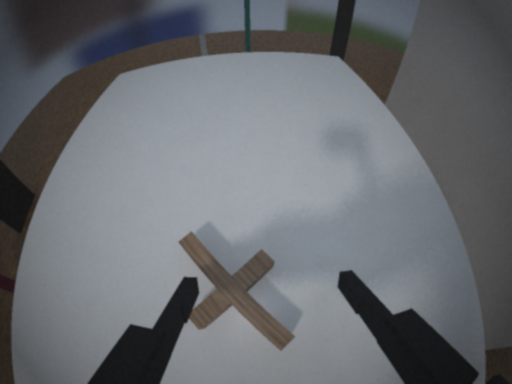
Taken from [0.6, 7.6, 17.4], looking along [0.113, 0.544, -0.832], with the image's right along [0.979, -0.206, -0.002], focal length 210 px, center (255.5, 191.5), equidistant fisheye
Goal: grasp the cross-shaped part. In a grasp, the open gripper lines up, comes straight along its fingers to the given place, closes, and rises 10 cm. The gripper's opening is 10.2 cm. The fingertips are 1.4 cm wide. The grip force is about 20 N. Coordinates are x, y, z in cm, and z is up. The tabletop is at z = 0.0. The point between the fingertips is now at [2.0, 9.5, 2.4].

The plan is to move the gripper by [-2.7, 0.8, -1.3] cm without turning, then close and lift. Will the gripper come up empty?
No.

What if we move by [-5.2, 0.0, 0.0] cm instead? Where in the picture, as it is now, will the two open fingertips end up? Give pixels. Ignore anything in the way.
[136, 290] and [270, 298]

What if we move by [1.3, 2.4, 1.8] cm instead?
[206, 244] and [351, 237]
